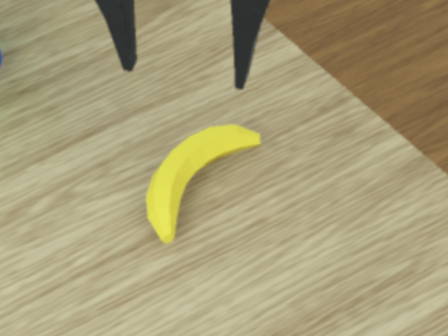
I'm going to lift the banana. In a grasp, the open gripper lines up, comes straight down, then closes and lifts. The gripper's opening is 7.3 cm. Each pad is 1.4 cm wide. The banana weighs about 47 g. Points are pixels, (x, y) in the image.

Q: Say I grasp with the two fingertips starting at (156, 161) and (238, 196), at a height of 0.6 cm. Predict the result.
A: It's held firmly, and lifts cleanly.
